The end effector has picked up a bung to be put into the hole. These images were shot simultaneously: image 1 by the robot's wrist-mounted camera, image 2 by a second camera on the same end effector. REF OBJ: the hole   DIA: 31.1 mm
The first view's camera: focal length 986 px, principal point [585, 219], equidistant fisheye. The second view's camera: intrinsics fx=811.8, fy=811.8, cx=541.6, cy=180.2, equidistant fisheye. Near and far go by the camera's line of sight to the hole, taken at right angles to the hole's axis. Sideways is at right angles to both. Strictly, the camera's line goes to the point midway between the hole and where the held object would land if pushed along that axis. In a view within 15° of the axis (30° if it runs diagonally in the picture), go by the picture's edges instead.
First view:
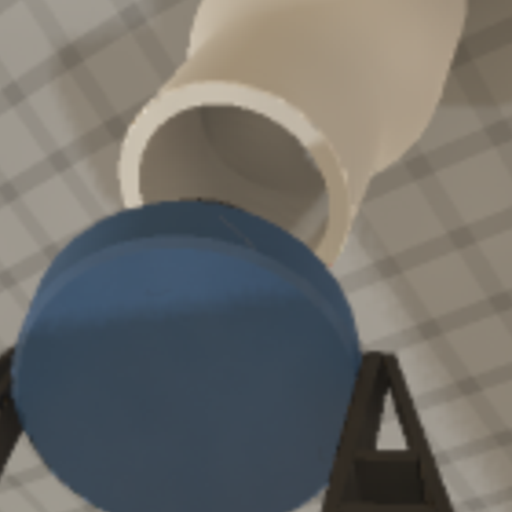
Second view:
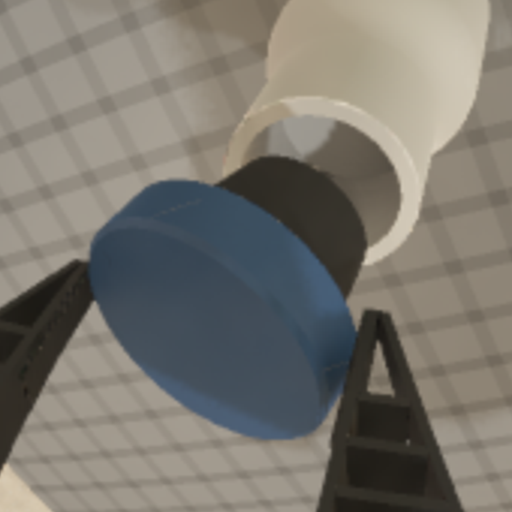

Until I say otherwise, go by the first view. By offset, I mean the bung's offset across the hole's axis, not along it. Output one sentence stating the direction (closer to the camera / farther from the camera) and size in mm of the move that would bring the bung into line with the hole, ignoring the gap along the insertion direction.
Move it 3.7 mm closer to the camera.
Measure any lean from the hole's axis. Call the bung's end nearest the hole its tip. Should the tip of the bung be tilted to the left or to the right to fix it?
The tip should be tilted to the right.
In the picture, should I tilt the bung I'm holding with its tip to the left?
No
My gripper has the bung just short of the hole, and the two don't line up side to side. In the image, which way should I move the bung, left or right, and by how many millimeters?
Left, 2.3 mm
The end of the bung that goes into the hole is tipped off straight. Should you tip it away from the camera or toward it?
toward
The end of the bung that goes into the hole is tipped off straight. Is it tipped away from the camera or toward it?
away
